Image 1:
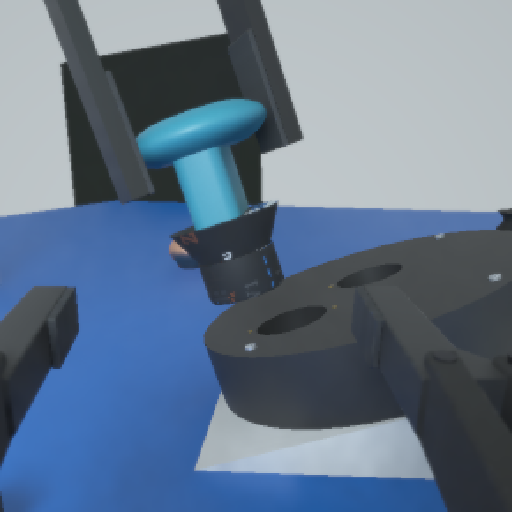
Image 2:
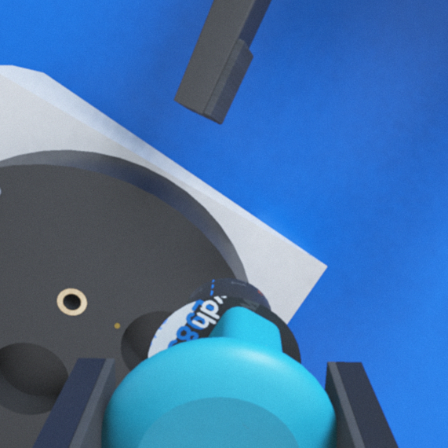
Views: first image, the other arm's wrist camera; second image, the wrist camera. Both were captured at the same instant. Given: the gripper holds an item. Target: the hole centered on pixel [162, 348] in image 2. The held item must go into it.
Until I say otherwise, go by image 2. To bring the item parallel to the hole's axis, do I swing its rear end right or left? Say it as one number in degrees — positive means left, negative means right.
-1
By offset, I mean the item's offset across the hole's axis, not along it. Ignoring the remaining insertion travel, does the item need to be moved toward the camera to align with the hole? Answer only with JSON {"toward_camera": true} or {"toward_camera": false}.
{"toward_camera": false}
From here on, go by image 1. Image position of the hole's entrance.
x=291, y=320
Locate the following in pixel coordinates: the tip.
x=247, y=291
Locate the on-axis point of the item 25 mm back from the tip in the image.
x=227, y=228
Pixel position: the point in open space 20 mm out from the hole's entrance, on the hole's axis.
x=277, y=277
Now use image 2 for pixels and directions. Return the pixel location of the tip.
x=227, y=317
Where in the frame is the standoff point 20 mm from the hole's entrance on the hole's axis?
x=155, y=378
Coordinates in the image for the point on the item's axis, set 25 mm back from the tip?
x=225, y=359
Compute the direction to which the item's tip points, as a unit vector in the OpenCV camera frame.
[-0.03, -0.29, 0.96]
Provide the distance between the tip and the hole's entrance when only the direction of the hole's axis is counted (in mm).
25.1 mm
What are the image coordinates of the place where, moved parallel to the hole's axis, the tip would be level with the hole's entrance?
x=228, y=286
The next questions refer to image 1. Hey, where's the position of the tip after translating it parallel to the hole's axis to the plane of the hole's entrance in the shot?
x=268, y=352
